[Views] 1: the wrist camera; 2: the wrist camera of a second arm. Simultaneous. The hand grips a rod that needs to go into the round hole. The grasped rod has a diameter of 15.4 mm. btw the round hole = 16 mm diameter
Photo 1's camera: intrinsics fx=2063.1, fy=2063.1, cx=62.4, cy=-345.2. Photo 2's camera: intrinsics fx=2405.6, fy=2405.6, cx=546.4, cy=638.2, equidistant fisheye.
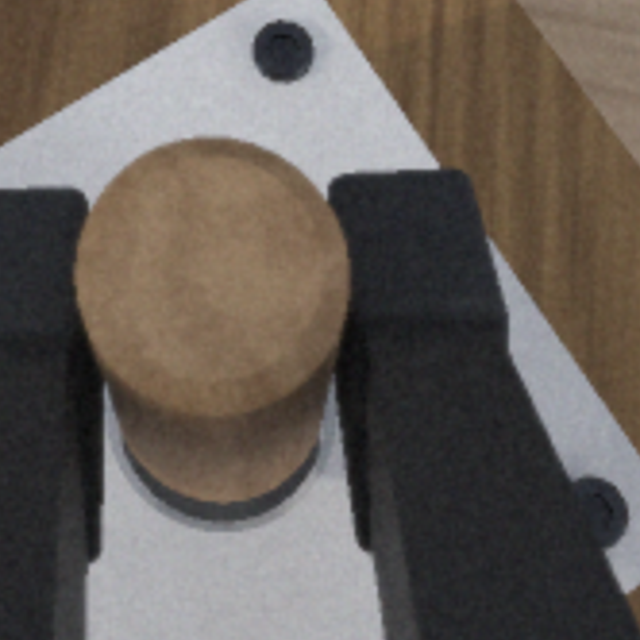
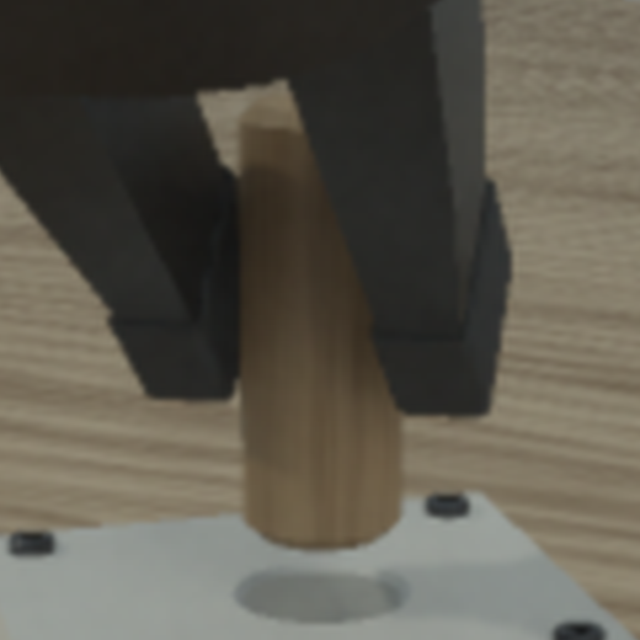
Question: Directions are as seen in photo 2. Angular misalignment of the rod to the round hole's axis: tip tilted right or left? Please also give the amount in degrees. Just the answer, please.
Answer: 0 degrees

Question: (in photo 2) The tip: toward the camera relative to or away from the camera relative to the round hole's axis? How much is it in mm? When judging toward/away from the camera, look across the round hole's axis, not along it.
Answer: 0.1 mm away

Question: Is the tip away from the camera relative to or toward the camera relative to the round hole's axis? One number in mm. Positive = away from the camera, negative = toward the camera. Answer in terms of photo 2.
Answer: 0.1

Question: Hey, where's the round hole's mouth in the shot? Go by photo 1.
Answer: (220, 407)

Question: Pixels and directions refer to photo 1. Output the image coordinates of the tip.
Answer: (219, 392)

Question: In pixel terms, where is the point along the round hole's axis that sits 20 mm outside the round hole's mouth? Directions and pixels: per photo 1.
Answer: (217, 359)

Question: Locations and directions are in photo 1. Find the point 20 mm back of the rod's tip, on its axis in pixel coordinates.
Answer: (216, 340)

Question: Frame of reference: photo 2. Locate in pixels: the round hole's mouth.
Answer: (322, 591)

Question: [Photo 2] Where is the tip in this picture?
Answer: (322, 530)

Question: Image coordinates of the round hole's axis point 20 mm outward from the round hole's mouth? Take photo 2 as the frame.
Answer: (321, 394)

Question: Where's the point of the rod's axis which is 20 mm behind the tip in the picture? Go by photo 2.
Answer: (321, 330)

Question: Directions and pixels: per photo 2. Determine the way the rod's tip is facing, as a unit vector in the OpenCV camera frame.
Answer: [-0.02, 0.93, 0.36]

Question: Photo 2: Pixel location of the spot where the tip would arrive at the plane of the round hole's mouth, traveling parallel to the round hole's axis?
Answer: (323, 591)

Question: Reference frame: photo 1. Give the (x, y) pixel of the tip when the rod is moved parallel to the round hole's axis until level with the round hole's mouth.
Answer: (220, 406)
